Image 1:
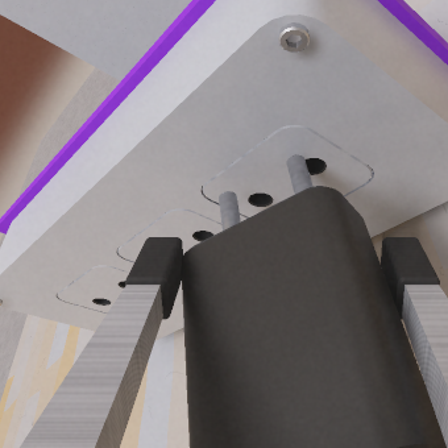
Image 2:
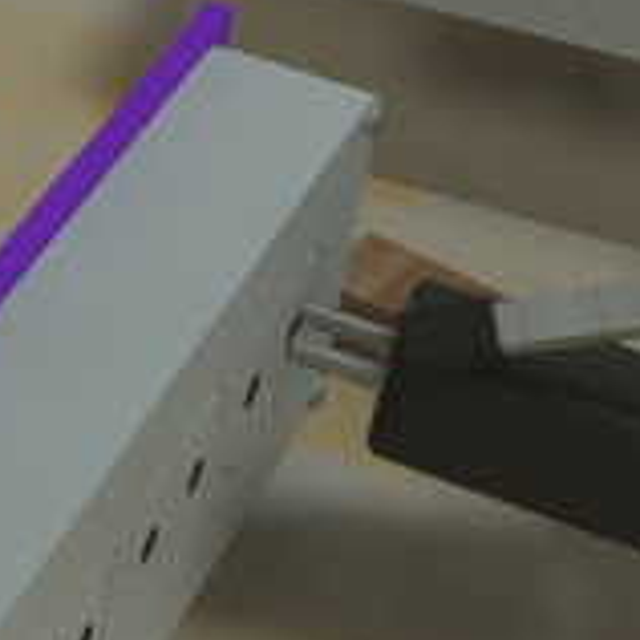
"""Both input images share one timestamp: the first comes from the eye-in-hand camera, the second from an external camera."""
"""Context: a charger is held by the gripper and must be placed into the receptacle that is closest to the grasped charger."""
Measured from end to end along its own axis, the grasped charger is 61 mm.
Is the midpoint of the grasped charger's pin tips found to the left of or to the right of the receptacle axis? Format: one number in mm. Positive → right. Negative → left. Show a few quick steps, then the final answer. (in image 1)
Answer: Tip at [260, 178], receptacle at [285, 184]
Gap along the axis ≈ 2.2 mm
Pushed straight in, it lands at [260, 170]
Its miss has a component of 24.8 px left
Scale that way ≈ 4.12 px/mm
Offset = 24.8 / 4.12 = 6.0 mm
So: -6.0
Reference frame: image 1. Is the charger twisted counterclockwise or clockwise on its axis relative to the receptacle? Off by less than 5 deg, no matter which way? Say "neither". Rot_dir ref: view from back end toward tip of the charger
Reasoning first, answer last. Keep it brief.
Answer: Across its tip, its midline runs from [220, 199] to [303, 155]
Matched to the receptacle, that would run from [230, 204] to [293, 148]
So it's rolled about 18° clockwise
So: clockwise
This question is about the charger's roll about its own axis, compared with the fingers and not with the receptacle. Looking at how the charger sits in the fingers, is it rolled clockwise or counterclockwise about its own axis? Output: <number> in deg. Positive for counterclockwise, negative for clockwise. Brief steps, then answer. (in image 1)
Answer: Across its tip, its midline runs from [220, 199] to [303, 155]
Square in the fingers, that would run from [211, 185] to [308, 171]
So it's rolled about 30° counterclockwise
So: 30
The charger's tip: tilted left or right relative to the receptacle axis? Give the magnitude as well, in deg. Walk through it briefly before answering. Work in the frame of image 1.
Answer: Tip at [260, 178]
50 mm back along its center line: [309, 414]
If it were straight, that would be at [252, 423]
The difference has a component of 56.7 px right
At about 6.12 px/mm, that's 56.7 / 6.12 = 9.3 mm
Its back end leans asin(9.3 / 50) = 11° that way, so its tip points left
So: left, 11 deg
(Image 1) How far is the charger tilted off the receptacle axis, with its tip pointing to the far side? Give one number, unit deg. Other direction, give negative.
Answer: 3
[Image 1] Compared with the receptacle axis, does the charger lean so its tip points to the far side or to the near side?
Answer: far side
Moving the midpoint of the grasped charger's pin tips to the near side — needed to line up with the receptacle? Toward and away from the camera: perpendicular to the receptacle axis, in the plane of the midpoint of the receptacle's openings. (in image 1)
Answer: no
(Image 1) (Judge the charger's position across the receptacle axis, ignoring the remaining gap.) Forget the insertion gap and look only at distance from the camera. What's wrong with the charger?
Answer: Too close to the camera.
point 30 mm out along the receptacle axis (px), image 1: [286, 303]
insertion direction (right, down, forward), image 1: [0.00, -0.74, 0.67]
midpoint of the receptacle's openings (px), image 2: [272, 361]
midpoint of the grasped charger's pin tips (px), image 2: [293, 327]
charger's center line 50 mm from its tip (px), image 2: [603, 435]
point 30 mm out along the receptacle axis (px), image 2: [452, 426]
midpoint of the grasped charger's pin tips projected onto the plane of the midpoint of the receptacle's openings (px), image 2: [280, 322]
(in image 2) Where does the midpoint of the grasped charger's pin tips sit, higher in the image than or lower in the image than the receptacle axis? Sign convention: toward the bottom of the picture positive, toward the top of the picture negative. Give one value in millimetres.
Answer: -6.4
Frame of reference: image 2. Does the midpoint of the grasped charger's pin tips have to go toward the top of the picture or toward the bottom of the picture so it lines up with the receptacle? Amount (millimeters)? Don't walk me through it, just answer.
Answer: down, 6.4 mm
